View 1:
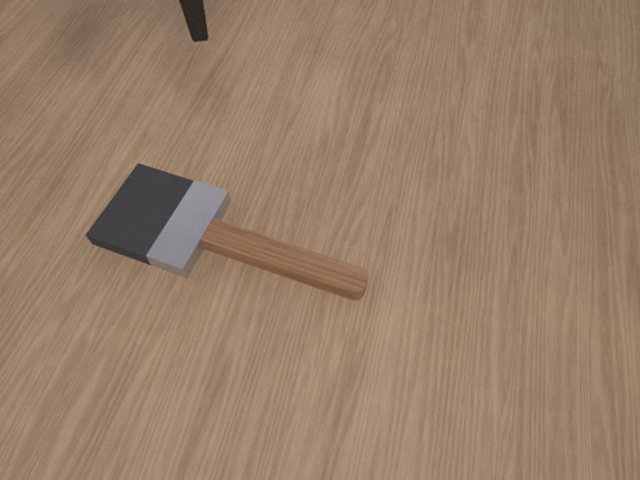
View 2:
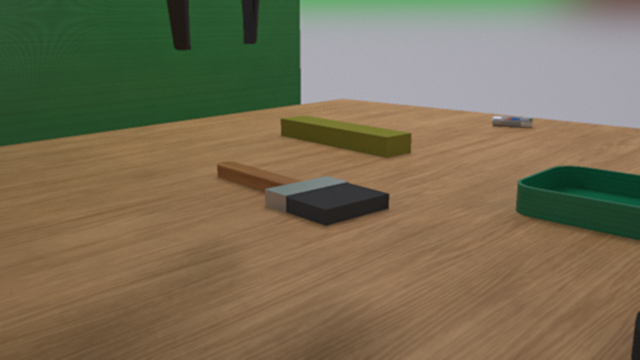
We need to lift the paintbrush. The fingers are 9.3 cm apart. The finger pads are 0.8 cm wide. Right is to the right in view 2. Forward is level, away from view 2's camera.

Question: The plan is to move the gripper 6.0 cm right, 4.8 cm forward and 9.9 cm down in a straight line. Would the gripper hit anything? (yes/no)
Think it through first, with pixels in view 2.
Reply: Path of the gripper's tip: (220, 46) to (314, 176)
Height above the table: 12.4 cm to 2.5 cm
Nothing is in the way.
Answer: no
